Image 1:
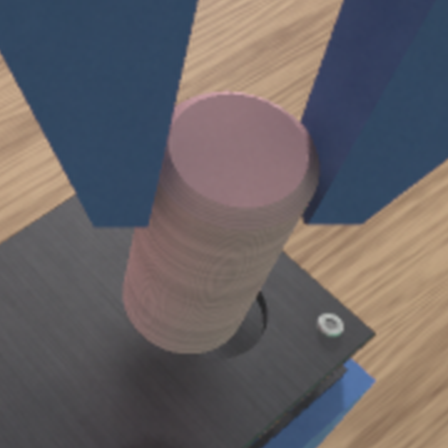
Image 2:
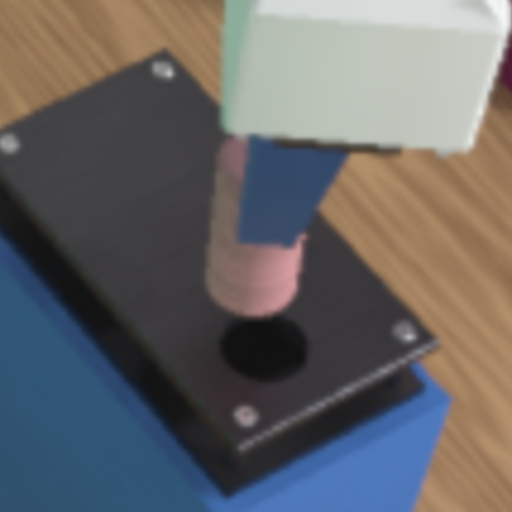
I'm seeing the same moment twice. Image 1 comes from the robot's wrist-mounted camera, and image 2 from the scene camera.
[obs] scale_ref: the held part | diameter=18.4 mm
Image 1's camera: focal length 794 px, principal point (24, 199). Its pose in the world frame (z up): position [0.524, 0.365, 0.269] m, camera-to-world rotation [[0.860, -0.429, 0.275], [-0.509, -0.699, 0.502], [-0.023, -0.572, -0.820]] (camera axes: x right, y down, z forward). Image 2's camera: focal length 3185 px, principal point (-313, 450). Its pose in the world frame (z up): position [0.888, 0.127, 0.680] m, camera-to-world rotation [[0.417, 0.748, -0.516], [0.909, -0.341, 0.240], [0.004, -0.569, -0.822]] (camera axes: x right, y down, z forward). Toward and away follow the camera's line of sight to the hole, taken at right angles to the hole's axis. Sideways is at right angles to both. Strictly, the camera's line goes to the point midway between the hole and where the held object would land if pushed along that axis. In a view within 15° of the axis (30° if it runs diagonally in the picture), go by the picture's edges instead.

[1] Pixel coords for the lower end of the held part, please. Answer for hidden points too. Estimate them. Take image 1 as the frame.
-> (181, 300)
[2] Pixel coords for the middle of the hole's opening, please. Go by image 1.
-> (211, 307)
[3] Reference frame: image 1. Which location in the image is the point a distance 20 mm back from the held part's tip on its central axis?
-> (204, 239)
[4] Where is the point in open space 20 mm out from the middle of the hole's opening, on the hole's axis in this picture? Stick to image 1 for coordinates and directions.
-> (233, 245)
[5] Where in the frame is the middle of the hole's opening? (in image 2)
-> (263, 346)
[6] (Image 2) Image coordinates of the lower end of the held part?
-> (250, 285)
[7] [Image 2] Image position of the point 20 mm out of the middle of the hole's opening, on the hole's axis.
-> (279, 287)
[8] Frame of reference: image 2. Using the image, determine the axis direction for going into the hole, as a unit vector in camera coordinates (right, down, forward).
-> [0.00, 0.57, 0.82]
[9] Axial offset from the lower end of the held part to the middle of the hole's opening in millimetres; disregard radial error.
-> 11 mm
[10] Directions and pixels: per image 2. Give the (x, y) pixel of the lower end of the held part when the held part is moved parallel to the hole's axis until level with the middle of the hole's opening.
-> (242, 317)
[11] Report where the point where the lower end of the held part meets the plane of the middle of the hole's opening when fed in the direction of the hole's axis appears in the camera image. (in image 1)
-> (172, 332)
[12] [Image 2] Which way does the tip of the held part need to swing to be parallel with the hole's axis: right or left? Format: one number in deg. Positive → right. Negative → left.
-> -4
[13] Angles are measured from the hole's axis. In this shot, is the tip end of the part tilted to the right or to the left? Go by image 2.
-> It's tilted to the right.
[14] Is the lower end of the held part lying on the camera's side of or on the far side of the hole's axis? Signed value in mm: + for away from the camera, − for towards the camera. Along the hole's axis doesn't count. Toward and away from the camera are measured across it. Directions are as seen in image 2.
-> 6
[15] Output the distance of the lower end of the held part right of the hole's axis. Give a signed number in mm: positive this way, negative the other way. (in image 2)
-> -6
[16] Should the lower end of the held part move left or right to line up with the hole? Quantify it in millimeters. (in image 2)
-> 6 mm right
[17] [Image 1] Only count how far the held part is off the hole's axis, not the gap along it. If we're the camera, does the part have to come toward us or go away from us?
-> away from us
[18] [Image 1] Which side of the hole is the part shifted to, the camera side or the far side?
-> The camera side, 7 mm.
